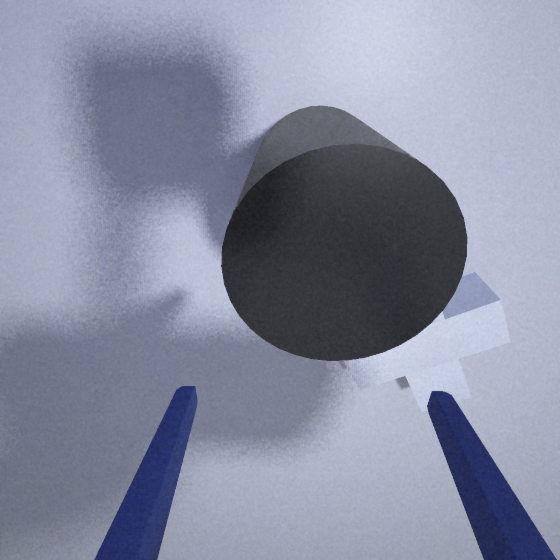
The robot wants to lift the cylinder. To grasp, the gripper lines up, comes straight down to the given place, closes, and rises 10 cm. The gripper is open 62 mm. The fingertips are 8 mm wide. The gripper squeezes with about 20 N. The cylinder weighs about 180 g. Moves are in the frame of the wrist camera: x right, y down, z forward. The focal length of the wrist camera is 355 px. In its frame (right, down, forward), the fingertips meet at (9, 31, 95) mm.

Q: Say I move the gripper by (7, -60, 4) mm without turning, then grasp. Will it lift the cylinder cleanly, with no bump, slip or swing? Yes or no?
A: Yes

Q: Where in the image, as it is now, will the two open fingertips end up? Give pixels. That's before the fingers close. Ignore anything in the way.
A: (223, 175) and (448, 177)
